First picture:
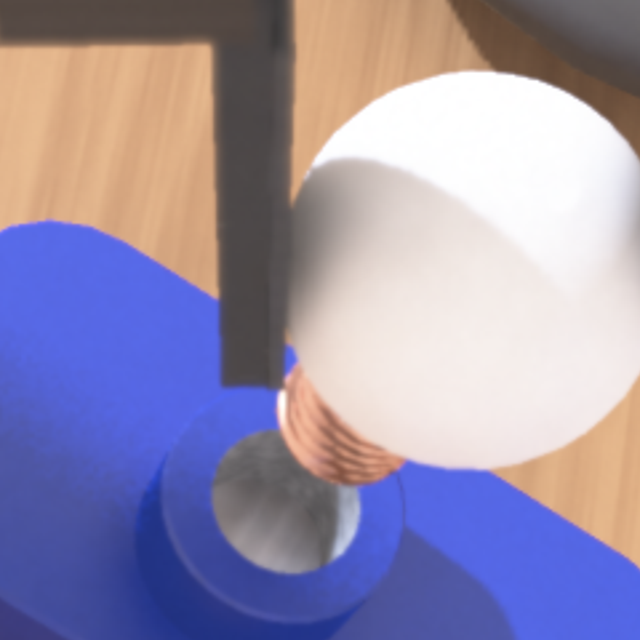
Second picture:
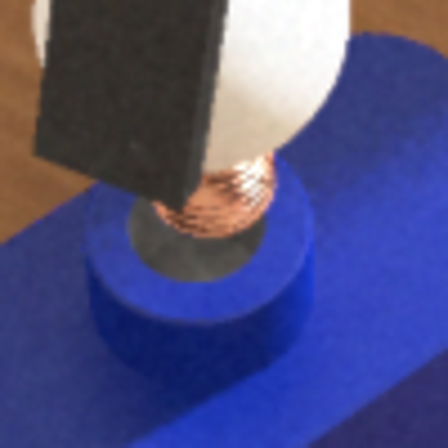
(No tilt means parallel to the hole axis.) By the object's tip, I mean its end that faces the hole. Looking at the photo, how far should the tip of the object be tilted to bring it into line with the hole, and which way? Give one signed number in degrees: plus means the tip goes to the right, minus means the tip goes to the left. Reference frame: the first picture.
2°
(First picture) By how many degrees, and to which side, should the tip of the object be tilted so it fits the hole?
2° to the right
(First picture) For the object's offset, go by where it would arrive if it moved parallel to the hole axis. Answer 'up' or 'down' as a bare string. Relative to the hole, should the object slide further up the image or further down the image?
down
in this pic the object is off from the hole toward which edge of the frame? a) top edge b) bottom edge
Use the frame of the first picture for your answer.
a
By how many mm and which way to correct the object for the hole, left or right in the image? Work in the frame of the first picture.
1.9 mm left
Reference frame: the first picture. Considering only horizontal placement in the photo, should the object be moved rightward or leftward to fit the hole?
It should be moved leftward.
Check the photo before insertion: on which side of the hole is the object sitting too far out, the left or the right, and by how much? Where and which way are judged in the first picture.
The right, 1.9 mm
